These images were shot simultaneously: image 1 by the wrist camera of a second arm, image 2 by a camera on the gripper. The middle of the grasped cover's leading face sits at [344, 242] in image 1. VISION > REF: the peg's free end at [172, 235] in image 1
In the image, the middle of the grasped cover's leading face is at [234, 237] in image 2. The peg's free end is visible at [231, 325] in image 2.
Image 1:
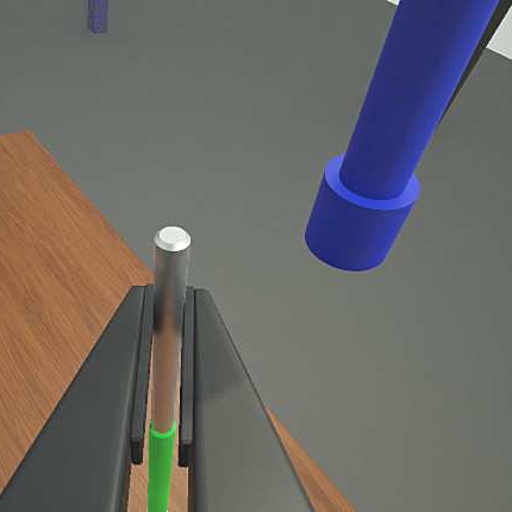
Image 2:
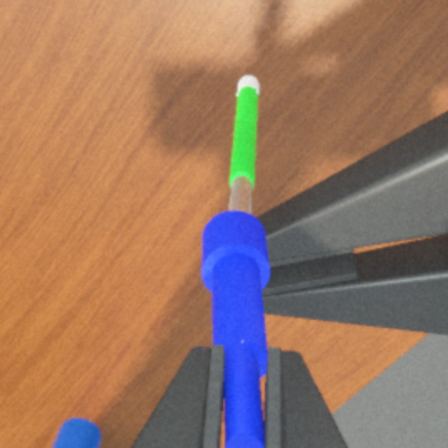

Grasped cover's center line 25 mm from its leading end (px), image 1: [421, 62]
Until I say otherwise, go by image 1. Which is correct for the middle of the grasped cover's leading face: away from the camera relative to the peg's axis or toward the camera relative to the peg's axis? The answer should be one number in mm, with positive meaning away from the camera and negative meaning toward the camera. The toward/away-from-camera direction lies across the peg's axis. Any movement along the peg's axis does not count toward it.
-1.3
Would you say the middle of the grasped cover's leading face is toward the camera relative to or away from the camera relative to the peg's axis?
Toward
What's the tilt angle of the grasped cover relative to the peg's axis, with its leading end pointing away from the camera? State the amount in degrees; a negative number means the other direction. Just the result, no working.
4
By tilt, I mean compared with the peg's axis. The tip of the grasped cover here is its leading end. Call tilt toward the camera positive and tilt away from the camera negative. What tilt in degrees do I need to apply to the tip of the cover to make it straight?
+4°
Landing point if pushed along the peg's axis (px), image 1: [333, 272]
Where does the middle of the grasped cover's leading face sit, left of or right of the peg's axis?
Right
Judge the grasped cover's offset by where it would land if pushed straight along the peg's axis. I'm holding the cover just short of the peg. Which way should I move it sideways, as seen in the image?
Left.
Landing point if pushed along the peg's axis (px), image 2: [235, 220]
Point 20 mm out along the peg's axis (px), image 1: [179, 113]
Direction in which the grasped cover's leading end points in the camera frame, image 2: [-0.05, -0.67, 0.74]
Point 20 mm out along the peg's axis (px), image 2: [227, 393]
